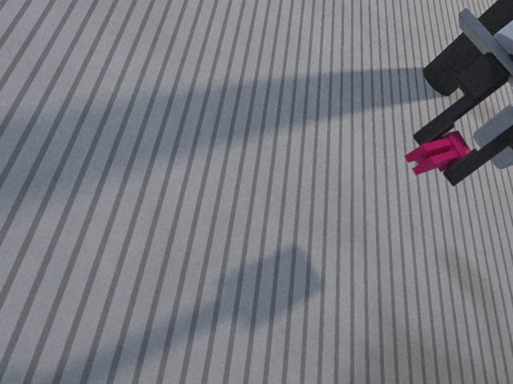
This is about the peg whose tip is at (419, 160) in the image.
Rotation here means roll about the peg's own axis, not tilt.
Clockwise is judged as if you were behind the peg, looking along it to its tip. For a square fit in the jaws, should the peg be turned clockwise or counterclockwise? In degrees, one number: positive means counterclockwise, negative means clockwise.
-8.1

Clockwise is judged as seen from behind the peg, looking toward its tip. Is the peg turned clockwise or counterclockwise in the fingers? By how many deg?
8.1° counterclockwise

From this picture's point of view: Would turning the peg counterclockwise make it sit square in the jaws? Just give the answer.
Yes

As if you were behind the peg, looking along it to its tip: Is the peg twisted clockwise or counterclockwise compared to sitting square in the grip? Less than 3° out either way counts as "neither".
Counterclockwise
